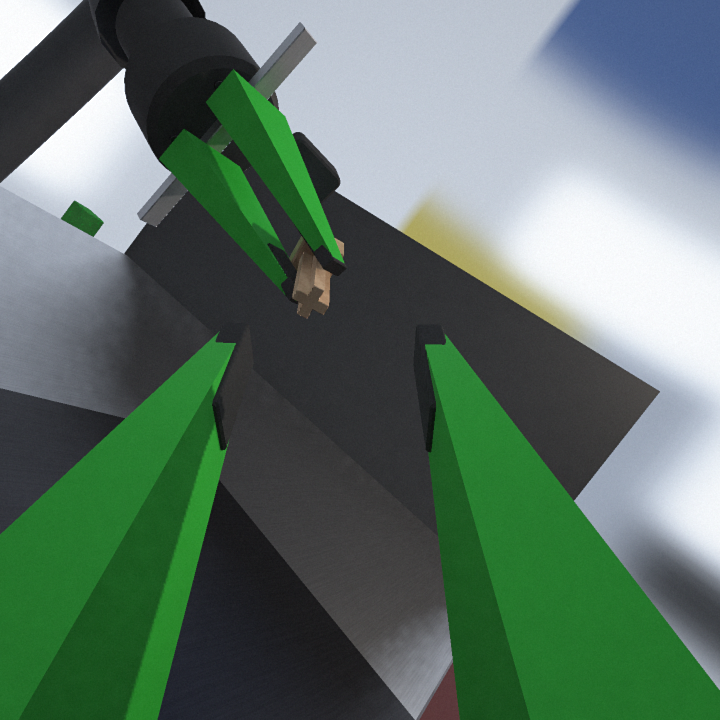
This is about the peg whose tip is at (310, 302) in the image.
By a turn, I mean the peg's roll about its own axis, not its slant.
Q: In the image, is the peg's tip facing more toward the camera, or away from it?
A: toward

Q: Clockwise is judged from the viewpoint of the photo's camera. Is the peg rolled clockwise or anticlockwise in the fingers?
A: anticlockwise

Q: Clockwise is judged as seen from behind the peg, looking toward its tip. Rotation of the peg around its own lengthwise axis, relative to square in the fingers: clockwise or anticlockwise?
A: clockwise

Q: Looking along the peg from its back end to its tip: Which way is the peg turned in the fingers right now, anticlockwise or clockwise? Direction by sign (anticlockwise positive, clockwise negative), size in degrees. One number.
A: -15

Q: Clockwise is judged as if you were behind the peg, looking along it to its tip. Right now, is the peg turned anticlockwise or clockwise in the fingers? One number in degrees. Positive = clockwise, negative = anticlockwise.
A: 15
